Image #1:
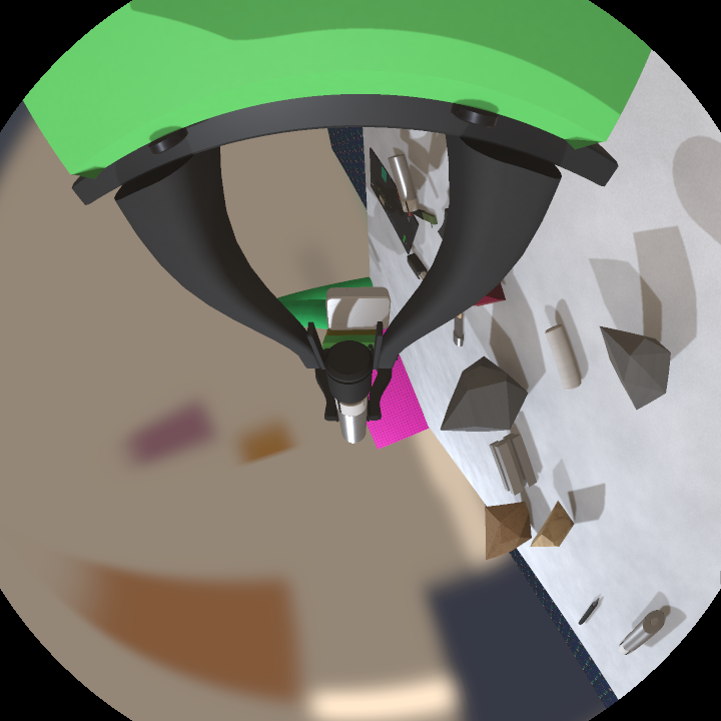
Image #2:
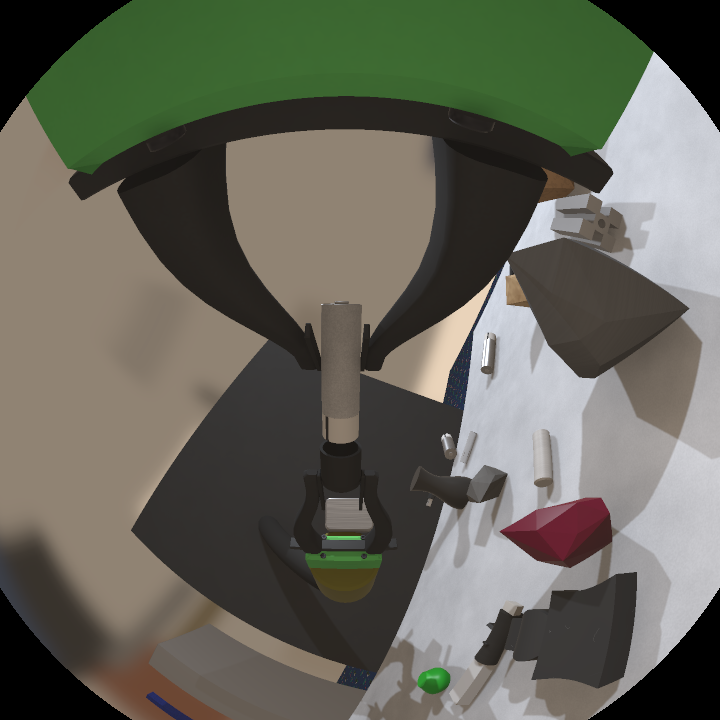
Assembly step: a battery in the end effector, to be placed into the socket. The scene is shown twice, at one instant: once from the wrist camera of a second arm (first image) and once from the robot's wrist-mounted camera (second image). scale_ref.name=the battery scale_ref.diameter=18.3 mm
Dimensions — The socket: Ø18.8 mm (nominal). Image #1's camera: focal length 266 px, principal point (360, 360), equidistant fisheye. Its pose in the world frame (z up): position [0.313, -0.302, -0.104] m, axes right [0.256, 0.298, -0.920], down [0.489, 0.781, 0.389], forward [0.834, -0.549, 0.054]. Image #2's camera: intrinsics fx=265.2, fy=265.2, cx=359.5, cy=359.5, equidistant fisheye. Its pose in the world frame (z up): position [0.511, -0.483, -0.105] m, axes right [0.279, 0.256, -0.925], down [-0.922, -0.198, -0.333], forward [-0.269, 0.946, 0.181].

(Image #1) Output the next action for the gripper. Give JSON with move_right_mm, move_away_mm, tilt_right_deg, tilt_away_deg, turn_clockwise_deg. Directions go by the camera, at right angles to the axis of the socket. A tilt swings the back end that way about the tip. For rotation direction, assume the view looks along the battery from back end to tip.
{"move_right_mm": -0.1, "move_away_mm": 0.0, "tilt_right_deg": 0, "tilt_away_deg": 0, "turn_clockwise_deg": 0}
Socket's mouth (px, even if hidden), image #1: (350, 384)
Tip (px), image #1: (350, 391)
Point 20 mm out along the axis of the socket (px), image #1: (351, 401)
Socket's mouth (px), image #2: (340, 446)
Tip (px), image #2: (340, 435)
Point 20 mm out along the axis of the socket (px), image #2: (340, 412)
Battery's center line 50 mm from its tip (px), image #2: (341, 336)
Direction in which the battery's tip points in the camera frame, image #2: [-0.02, 0.98, 0.21]
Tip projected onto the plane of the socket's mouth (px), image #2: (340, 446)
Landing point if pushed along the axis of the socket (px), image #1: (350, 384)
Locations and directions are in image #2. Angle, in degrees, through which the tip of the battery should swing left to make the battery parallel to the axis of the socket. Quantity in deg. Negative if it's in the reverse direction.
0
